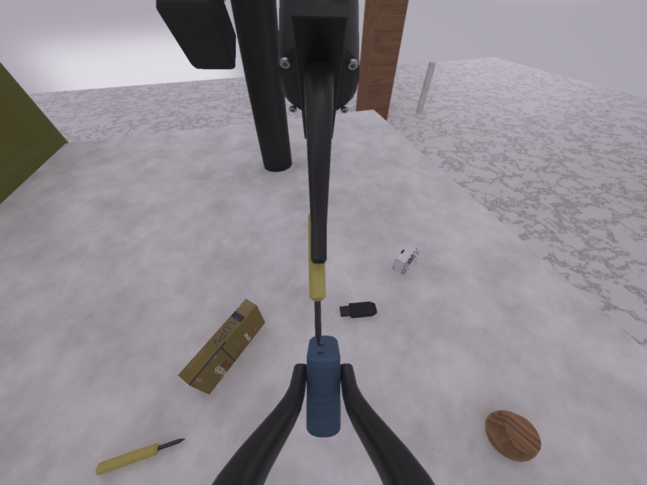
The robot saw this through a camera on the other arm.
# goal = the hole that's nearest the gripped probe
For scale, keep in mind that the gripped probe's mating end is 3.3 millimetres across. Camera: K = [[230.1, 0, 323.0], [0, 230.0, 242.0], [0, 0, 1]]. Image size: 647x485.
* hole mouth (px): (320,352)
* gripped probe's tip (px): (318,345)
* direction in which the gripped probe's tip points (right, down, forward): [0.02, 0.99, -0.14]
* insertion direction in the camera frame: [0.00, 1.00, -0.07]
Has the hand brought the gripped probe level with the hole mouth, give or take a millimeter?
no
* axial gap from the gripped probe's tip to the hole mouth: 3.2 mm
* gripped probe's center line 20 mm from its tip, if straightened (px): (318,304)
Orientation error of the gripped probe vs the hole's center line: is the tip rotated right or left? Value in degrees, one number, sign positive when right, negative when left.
1
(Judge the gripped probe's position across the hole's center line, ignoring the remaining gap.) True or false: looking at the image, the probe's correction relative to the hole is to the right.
True
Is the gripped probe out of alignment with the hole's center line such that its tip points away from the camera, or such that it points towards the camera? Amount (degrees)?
4 deg towards
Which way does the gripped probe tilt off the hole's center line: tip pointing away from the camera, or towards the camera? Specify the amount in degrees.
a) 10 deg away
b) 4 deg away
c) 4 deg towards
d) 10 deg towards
c
